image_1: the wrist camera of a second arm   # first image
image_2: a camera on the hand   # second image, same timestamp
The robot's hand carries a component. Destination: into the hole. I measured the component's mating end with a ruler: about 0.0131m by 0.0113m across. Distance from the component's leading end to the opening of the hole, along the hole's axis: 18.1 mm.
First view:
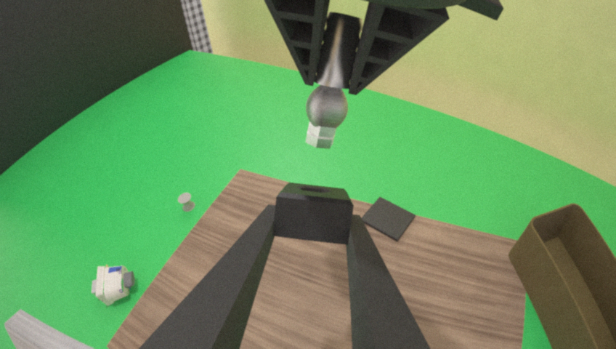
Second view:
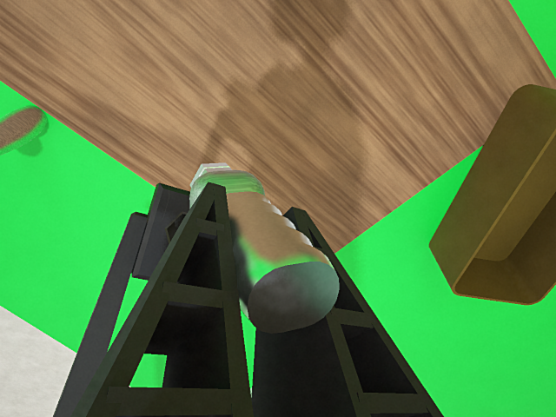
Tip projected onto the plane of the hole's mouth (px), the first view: (314, 183)
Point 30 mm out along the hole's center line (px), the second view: (206, 244)
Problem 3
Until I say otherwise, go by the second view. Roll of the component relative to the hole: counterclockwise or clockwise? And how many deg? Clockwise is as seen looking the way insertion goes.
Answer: Counterclockwise, 20.9°
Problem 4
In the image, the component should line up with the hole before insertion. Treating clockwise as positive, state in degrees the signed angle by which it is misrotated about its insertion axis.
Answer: -20.9°
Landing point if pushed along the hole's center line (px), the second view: (201, 185)
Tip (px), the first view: (319, 143)
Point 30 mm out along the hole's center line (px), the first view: (322, 114)
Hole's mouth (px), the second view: (188, 233)
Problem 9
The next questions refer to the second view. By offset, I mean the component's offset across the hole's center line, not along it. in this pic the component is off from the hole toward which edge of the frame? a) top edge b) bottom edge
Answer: a
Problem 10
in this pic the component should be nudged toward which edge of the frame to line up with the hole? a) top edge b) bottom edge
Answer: b
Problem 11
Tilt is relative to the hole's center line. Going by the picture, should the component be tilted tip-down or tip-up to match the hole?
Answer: tip-down
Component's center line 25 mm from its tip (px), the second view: (236, 215)
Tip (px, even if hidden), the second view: (213, 182)
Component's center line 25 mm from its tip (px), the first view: (330, 89)
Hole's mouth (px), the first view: (313, 189)
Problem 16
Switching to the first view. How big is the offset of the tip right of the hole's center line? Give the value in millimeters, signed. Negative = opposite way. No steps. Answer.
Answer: 0.0
